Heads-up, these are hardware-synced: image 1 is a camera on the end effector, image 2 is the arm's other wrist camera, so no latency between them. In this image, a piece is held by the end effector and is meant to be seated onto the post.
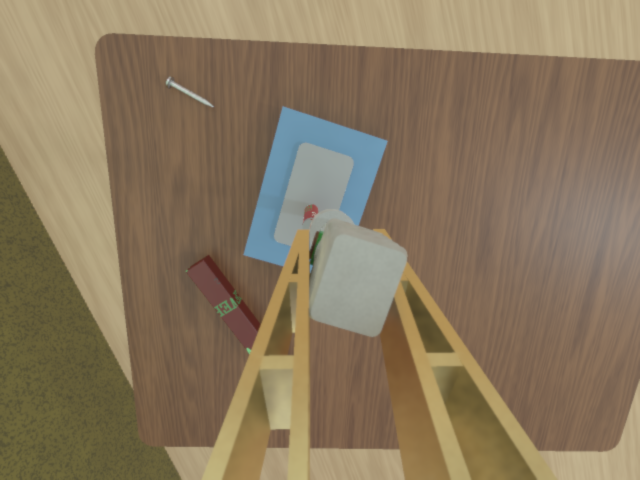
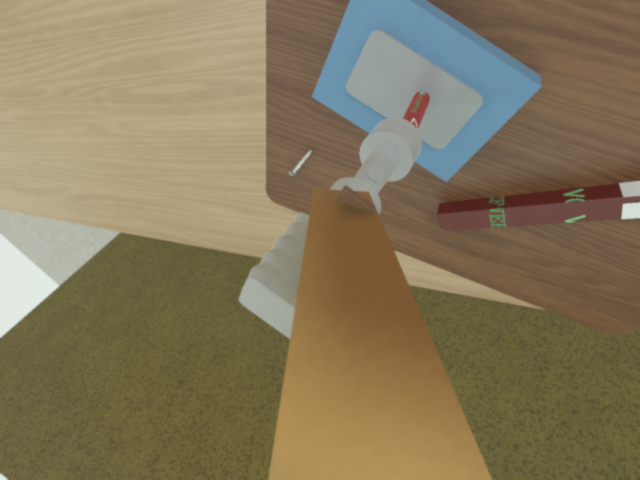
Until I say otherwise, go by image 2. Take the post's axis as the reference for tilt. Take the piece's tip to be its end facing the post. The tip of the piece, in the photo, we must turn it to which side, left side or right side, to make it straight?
left
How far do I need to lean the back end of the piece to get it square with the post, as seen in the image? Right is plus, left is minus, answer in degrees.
5°
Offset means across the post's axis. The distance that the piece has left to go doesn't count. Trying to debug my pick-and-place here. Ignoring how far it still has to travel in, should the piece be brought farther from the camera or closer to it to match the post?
Farther
